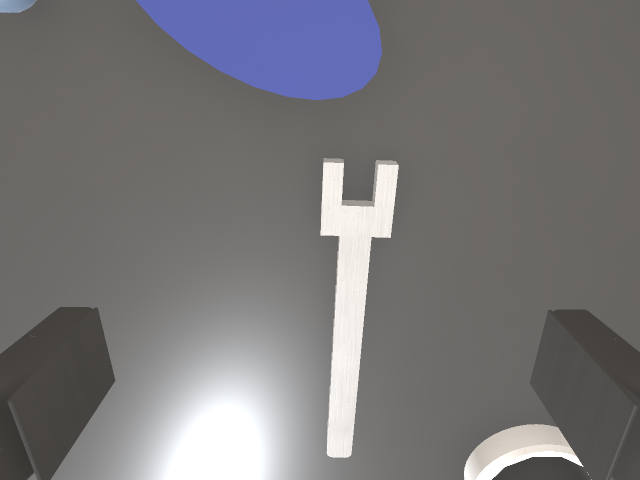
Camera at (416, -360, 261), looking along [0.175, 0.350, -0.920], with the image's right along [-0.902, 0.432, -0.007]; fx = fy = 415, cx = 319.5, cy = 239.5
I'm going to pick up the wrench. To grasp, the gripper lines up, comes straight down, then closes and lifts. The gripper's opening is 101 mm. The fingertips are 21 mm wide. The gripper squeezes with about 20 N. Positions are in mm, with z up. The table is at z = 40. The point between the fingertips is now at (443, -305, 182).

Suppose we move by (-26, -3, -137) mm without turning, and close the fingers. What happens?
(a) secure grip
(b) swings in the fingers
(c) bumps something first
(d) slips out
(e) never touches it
b

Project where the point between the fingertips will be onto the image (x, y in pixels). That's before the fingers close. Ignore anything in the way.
(364, 160)

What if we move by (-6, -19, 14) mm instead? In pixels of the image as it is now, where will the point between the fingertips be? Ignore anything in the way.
(308, 304)

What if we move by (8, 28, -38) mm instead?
(336, 346)

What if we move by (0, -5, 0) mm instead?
(311, 329)

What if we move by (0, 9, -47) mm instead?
(334, 281)

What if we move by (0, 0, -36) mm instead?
(322, 274)

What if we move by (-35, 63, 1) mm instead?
(541, 477)

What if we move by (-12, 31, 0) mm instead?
(415, 421)

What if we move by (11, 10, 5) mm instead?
(297, 407)
